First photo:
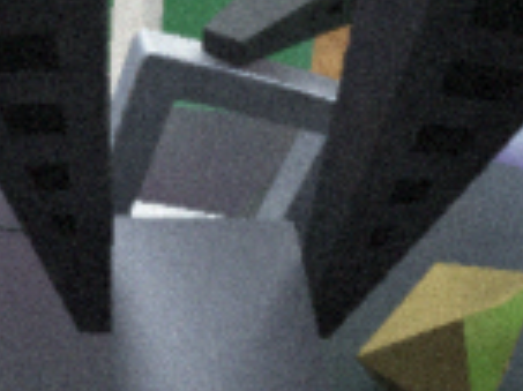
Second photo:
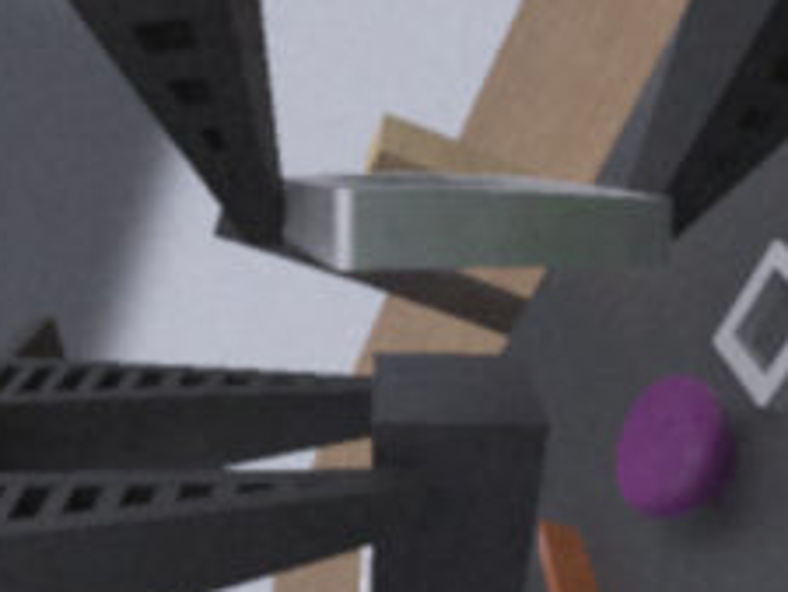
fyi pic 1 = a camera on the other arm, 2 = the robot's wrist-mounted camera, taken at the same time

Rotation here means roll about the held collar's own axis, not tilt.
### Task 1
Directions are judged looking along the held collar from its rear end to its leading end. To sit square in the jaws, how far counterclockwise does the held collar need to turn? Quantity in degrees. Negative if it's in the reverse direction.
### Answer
-17
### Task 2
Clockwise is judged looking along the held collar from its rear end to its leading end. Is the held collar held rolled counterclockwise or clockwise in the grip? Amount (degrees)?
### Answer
counterclockwise, 17°
